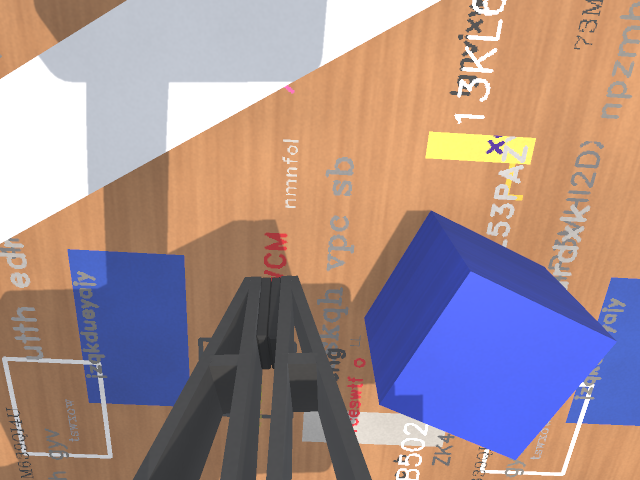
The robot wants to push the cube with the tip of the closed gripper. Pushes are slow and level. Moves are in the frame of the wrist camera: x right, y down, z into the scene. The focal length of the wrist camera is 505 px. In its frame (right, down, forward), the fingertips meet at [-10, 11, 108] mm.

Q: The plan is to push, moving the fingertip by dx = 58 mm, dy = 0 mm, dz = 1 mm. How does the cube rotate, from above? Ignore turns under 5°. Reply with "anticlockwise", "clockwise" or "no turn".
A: clockwise

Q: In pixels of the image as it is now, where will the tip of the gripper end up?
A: [544, 292]

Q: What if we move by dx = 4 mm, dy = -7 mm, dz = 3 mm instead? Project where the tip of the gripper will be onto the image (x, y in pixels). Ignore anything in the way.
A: [293, 260]

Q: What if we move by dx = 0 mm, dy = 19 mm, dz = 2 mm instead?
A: [273, 378]

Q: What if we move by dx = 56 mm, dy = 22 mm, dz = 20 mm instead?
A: [500, 371]

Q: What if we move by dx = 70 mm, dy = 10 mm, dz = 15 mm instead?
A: [566, 328]

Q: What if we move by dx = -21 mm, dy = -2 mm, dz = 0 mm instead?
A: [173, 283]

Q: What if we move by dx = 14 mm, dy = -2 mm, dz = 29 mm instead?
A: [336, 274]

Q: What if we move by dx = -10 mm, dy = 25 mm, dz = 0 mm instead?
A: [224, 411]
